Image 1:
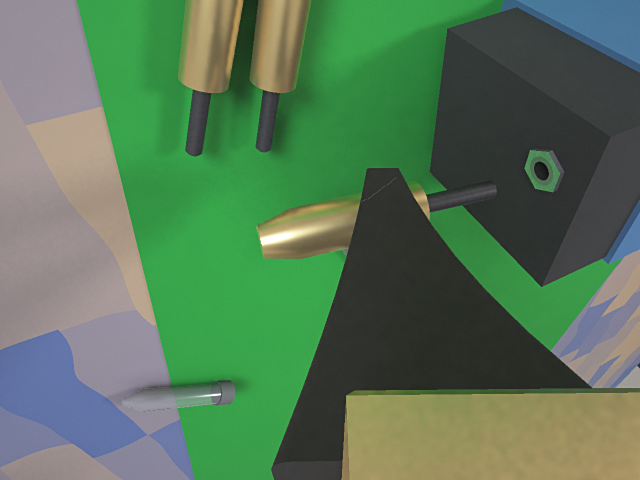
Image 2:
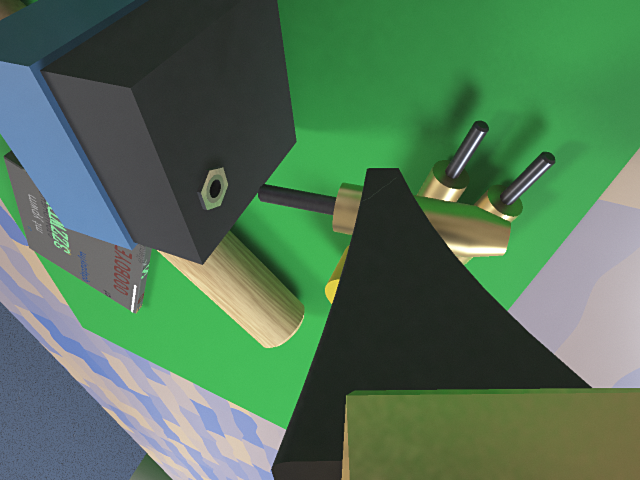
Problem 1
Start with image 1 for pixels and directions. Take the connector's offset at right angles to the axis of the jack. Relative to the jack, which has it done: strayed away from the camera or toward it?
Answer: away
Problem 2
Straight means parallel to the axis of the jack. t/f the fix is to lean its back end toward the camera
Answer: true
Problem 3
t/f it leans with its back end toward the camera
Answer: false
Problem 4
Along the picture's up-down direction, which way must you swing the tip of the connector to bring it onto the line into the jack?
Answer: Upward
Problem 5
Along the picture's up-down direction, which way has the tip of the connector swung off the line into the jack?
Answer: Downward
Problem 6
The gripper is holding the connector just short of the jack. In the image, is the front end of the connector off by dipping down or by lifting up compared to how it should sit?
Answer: down
